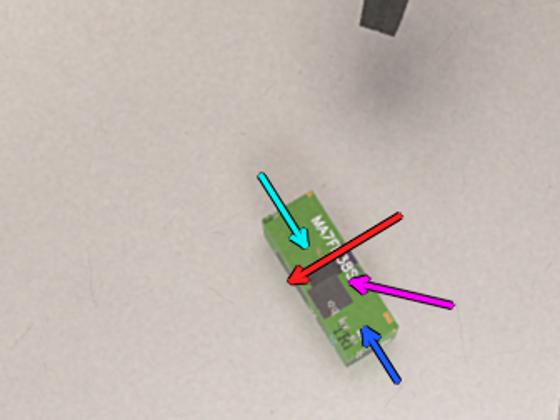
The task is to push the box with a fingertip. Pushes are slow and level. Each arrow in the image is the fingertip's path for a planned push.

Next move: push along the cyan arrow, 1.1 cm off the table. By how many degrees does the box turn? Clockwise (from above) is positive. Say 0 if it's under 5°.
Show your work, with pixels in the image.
The push goes from (261, 175) to (305, 245).
In the image, it goes mostly down.
The center of mass is at (329, 280).
The push's line passes through the center of mass.
Pushing down, through the center of mass, slides it with almost no turn.
Answer: 0
